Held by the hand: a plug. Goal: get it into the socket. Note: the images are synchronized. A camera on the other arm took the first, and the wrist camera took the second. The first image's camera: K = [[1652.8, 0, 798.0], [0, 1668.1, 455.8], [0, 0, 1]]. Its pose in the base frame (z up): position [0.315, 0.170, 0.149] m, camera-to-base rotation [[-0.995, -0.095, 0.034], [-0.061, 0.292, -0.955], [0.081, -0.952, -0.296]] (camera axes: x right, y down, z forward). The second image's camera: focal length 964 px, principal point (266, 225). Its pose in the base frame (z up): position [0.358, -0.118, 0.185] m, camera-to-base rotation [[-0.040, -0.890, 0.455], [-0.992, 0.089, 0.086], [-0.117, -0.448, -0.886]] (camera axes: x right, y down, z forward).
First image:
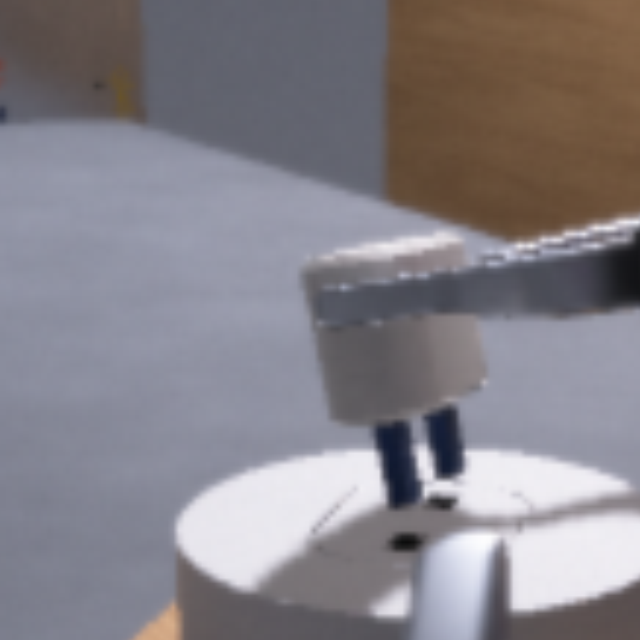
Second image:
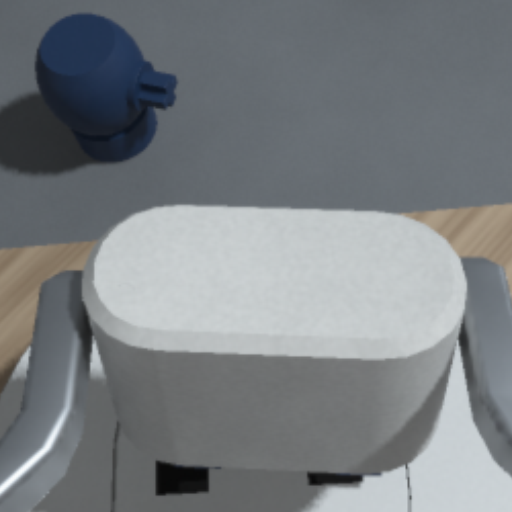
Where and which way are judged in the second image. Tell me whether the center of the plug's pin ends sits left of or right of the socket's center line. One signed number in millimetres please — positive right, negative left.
4

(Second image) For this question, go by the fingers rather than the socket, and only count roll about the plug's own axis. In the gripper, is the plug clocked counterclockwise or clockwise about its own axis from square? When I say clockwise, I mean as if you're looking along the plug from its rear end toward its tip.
Clockwise

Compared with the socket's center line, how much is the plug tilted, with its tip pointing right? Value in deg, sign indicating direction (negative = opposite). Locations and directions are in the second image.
-5

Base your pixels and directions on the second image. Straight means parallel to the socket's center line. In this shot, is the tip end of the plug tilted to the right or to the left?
It's tilted to the left.

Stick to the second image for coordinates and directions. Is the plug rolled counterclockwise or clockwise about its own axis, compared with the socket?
Clockwise

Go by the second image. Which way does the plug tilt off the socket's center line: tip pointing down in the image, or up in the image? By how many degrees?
Down, 14 degrees

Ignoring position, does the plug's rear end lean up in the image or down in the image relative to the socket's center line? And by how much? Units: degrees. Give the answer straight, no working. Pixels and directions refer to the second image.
Up, 14 degrees
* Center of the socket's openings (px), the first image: (424, 520)
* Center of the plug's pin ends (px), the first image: (430, 490)
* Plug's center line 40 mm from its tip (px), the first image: (386, 264)
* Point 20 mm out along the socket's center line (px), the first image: (426, 411)
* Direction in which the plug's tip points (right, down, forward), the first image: [0.15, 0.97, 0.19]
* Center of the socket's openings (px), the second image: (257, 469)
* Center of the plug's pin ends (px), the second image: (278, 459)
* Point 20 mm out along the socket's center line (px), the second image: (237, 433)
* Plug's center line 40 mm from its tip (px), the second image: (272, 286)
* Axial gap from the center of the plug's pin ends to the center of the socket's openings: 5 mm
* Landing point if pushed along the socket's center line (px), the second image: (282, 467)
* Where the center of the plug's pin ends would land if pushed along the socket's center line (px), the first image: (429, 514)
